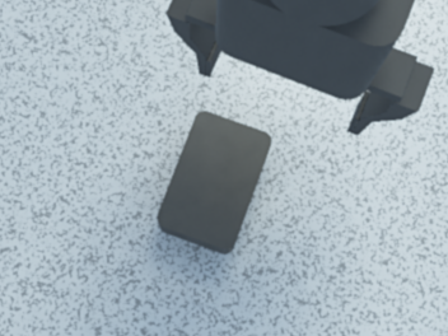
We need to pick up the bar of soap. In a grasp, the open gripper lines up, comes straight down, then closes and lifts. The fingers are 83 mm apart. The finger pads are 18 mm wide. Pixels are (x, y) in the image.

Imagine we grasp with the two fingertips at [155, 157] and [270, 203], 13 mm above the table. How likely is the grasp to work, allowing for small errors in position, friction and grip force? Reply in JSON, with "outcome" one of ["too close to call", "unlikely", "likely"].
{"outcome": "likely"}
